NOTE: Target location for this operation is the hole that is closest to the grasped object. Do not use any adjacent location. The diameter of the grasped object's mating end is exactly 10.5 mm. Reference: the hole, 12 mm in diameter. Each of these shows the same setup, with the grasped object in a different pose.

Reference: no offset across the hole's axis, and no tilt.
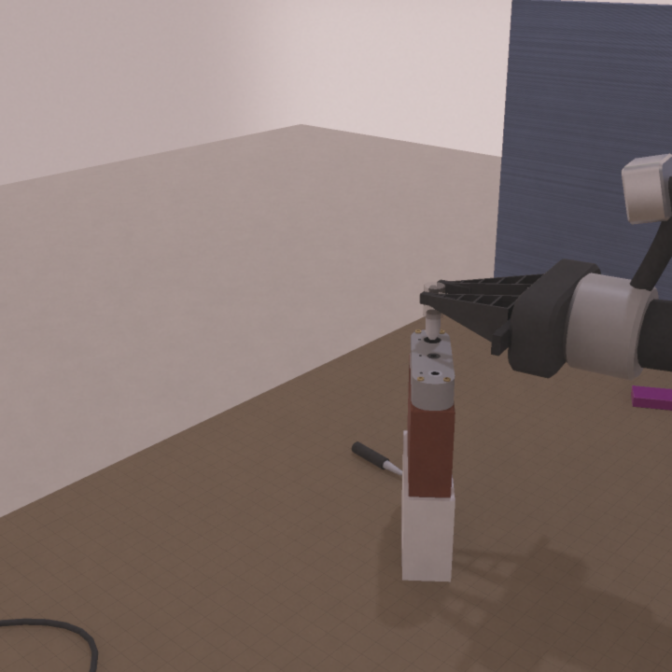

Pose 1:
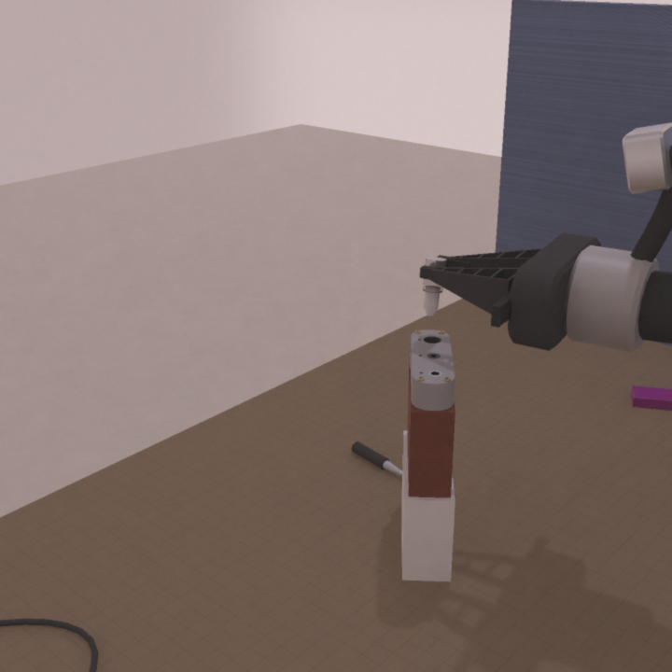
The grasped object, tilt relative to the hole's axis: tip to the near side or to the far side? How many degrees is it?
Near side, 10 deg
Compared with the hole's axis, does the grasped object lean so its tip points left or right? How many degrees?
Left, 4 deg
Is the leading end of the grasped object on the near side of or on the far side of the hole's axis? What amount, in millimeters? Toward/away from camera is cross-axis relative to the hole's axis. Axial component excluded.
0.0 mm
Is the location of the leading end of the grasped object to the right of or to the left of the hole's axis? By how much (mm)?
Left, 2.3 mm
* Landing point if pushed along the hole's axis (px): (429, 339)
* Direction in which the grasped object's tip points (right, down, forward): [-0.08, 0.97, 0.25]

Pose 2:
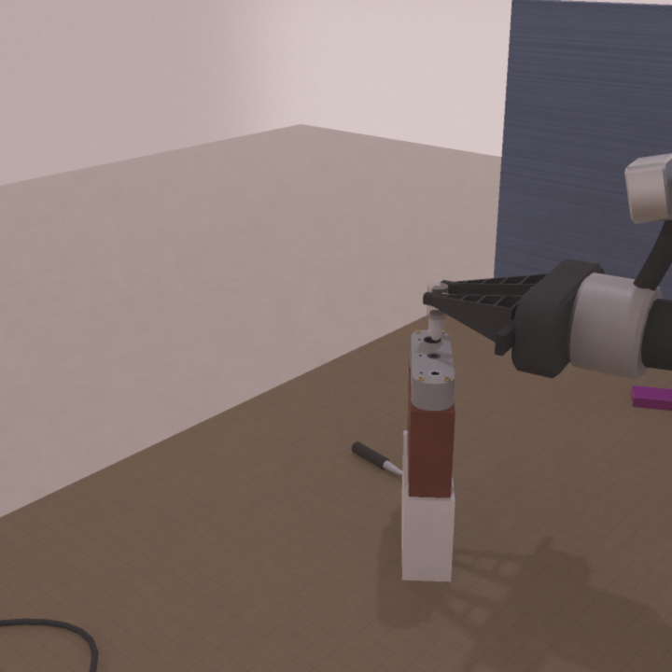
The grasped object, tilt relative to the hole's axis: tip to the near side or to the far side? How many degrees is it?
0 deg
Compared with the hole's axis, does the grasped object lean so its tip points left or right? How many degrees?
0 deg
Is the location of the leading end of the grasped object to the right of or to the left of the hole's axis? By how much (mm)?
Right, 2.3 mm
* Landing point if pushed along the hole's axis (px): (435, 339)
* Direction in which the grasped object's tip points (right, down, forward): [0.01, 0.92, 0.40]

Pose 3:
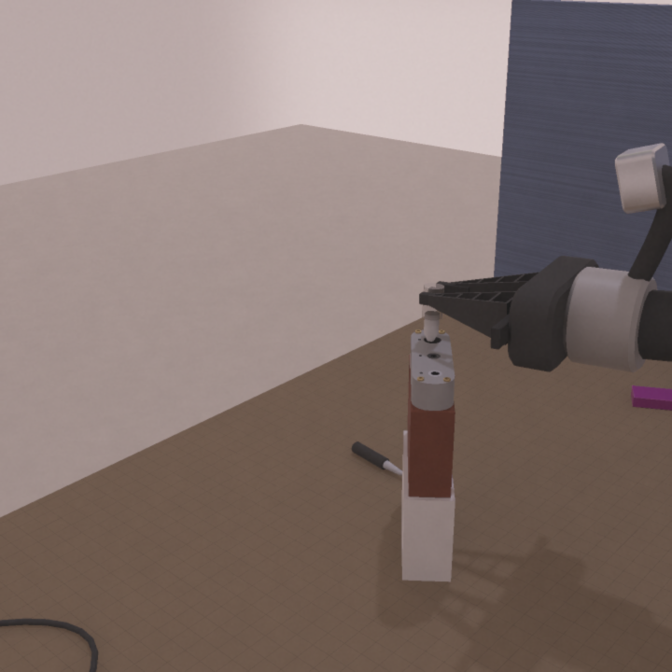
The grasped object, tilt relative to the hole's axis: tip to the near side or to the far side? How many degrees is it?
Near side, 3 deg
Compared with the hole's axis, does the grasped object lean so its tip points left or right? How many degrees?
Left, 2 deg
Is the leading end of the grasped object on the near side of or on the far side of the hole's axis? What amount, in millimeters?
Near side, 1.3 mm
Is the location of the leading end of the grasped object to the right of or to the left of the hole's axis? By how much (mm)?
Left, 1.3 mm
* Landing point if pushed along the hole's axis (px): (430, 340)
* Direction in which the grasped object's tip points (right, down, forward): [-0.03, 0.94, 0.35]

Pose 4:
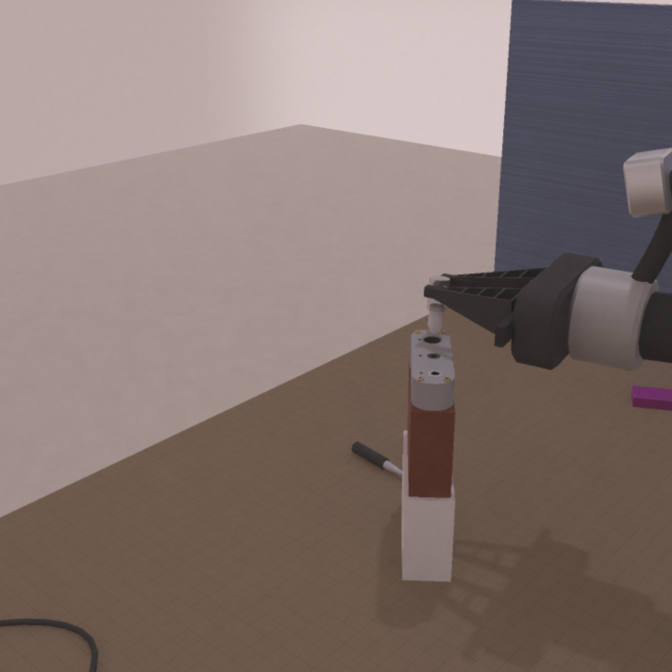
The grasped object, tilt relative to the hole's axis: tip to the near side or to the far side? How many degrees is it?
Near side, 7 deg
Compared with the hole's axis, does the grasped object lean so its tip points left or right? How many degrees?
Left, 3 deg
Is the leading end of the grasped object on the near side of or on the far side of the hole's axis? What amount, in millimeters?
Far side, 7.2 mm
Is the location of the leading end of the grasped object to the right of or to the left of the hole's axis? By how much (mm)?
Right, 1.3 mm
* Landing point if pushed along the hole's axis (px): (434, 336)
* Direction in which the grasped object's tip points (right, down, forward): [-0.06, 0.95, 0.29]

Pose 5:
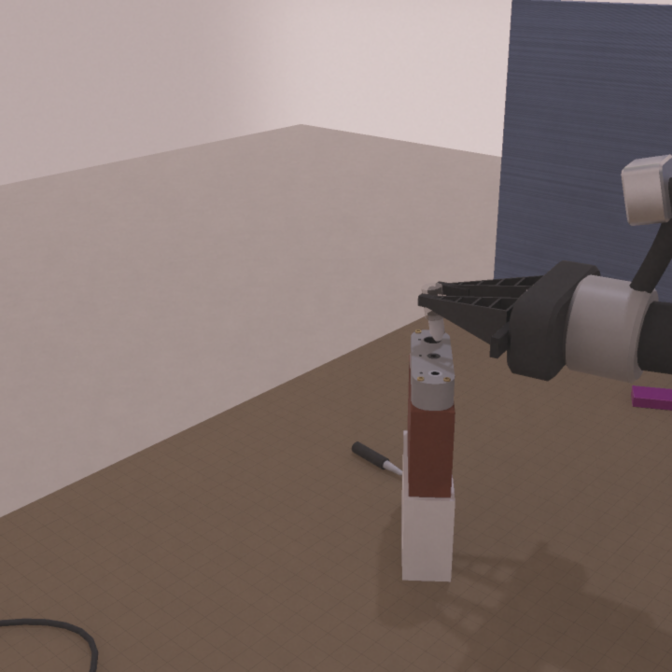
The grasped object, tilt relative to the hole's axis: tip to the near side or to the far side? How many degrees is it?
0 deg
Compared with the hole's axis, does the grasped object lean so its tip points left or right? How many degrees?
Right, 9 deg
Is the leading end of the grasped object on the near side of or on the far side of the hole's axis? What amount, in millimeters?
Near side, 5.0 mm
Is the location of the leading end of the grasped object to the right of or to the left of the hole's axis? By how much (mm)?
Right, 4.2 mm
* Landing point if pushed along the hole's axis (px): (438, 342)
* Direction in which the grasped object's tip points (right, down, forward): [0.16, 0.91, 0.37]

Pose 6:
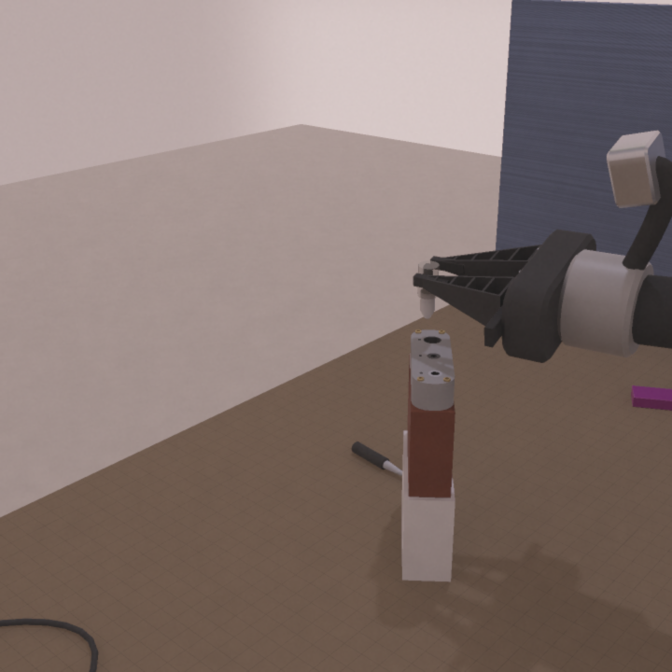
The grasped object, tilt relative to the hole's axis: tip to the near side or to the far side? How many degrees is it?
Far side, 5 deg
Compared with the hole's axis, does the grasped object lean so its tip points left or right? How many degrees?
0 deg
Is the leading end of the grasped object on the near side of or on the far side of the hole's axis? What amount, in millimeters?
Far side, 3.1 mm
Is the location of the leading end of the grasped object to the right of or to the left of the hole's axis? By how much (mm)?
Left, 4.3 mm
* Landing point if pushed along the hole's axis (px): (426, 337)
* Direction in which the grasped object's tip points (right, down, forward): [0.02, 0.88, 0.47]

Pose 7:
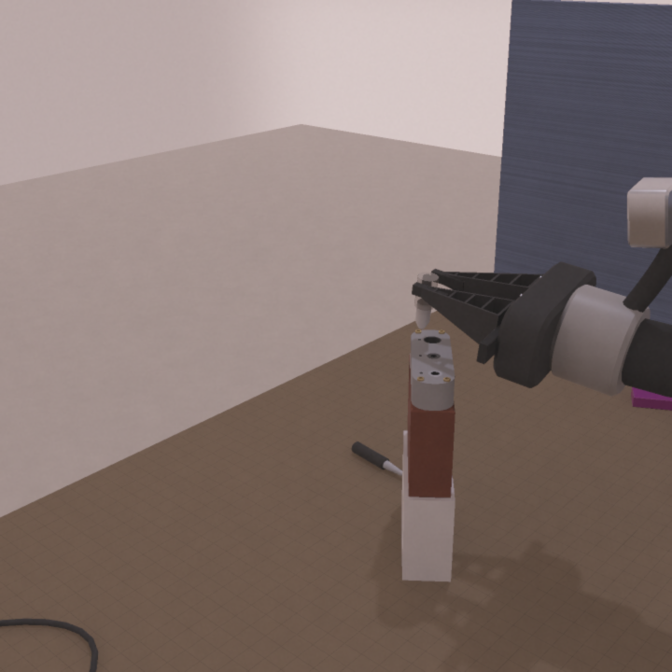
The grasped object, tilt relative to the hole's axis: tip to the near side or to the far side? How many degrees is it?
Far side, 6 deg
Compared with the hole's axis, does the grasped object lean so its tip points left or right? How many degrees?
Left, 5 deg
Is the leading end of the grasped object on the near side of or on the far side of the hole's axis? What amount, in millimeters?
Far side, 0.8 mm
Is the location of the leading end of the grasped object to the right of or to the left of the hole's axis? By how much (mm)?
Left, 8.2 mm
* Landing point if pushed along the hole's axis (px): (421, 339)
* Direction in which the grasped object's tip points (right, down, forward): [-0.07, 0.86, 0.50]
